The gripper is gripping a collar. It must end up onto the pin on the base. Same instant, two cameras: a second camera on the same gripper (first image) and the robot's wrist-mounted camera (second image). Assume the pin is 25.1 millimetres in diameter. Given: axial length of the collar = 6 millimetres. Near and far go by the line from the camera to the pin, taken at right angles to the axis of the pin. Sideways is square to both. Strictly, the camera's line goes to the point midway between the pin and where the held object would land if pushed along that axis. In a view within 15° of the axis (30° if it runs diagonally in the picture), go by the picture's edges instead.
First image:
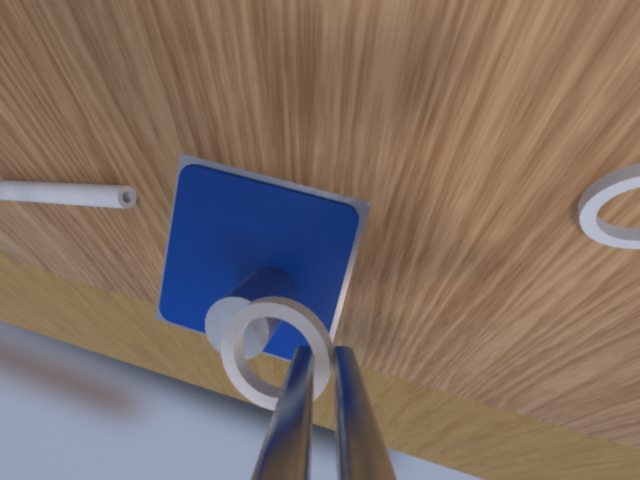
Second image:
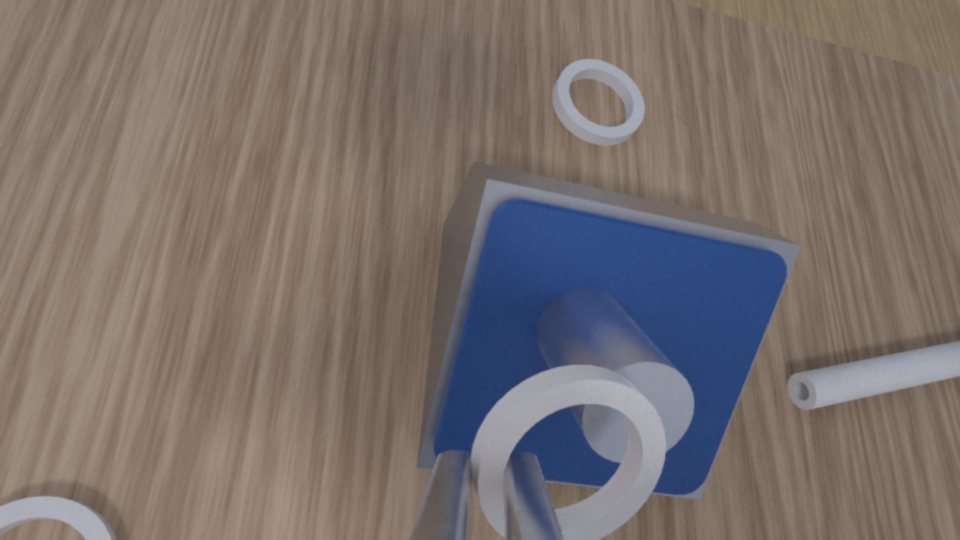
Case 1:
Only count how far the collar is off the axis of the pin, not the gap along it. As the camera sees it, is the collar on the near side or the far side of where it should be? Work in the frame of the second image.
the near side

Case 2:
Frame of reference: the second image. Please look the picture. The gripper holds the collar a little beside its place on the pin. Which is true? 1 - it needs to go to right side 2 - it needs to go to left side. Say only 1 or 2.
1

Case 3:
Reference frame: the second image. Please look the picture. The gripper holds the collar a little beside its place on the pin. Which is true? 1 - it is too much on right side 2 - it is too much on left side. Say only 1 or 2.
2

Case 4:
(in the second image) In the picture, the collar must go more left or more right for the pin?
More right

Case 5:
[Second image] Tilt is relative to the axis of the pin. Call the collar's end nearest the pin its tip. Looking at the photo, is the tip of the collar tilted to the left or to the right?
To the left.

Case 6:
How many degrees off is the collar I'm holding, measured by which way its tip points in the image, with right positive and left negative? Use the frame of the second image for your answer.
-5.4°

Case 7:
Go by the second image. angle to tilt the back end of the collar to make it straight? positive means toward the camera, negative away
+3.2°

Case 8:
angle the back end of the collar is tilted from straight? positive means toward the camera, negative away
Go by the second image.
-3.2°

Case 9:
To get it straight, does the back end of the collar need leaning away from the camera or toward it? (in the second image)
Toward the camera
